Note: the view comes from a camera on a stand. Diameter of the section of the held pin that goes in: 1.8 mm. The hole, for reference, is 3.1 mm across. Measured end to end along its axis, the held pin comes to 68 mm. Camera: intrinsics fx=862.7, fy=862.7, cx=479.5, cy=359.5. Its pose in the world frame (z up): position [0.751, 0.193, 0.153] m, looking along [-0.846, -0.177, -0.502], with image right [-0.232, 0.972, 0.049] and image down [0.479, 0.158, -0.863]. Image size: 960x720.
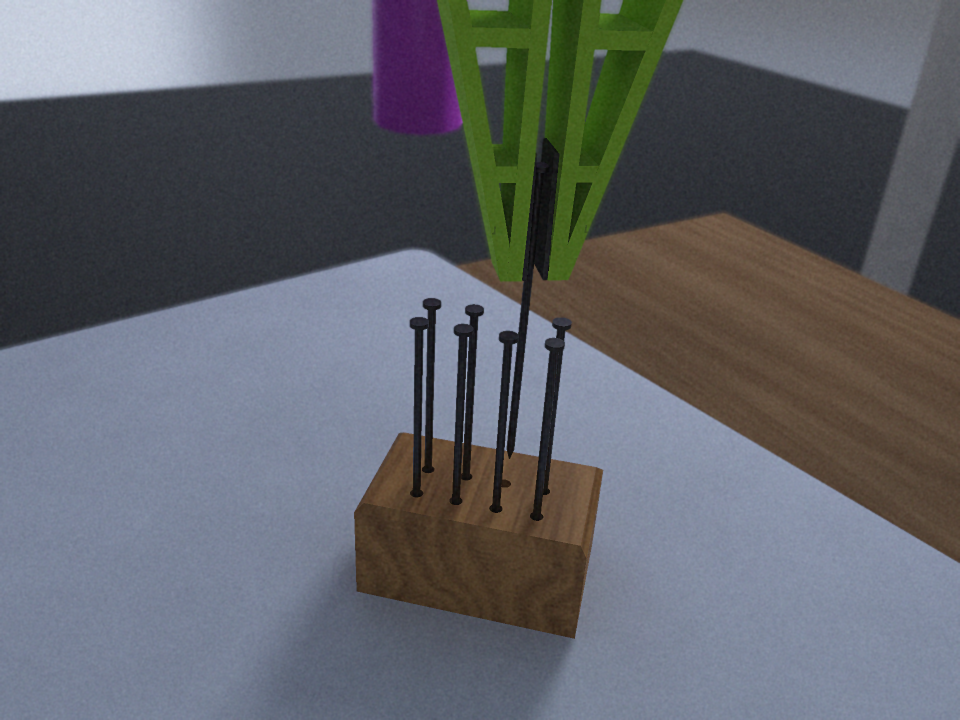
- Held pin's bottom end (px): [509, 458]
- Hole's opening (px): [504, 483]
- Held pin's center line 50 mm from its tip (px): [530, 253]
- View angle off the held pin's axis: 55°
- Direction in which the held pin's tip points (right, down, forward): [-0.07, 0.88, 0.48]
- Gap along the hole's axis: 9.0 mm
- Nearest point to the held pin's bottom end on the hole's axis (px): [507, 452]
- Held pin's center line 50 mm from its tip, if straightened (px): [525, 256]
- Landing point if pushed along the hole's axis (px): [506, 490]
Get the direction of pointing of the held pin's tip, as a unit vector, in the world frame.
[0.03, -0.01, -1.00]
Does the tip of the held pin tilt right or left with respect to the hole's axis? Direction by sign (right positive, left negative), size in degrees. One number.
-1
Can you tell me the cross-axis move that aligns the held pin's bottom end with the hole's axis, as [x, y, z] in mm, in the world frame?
[-2.2, -1.0, 0.0]
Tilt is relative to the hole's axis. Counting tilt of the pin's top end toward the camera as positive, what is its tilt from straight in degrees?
-2°
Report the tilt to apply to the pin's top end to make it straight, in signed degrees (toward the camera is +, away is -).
+2°
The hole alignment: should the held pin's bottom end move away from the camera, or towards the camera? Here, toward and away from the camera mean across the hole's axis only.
Away
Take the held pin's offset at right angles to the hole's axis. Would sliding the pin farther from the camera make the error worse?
No
